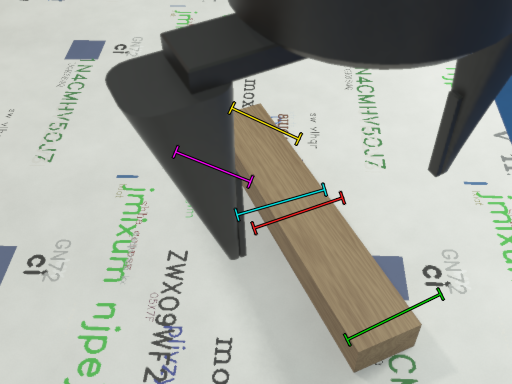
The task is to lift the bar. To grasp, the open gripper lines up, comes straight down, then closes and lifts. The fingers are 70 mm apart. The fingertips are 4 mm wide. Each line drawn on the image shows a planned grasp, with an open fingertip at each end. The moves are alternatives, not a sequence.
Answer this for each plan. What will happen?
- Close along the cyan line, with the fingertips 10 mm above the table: It's held firmly, and lifts cleanly.
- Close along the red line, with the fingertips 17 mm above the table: It's held firmly, and lifts cleanly.
